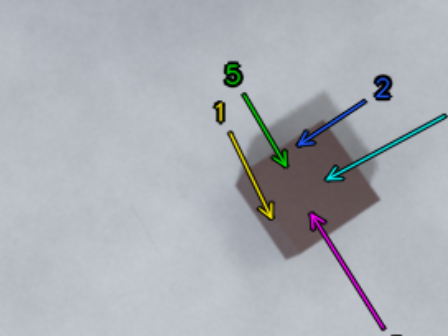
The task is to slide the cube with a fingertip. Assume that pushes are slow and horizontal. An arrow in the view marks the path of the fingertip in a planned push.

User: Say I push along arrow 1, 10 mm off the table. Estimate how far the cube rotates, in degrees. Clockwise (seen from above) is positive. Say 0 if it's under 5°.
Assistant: -35
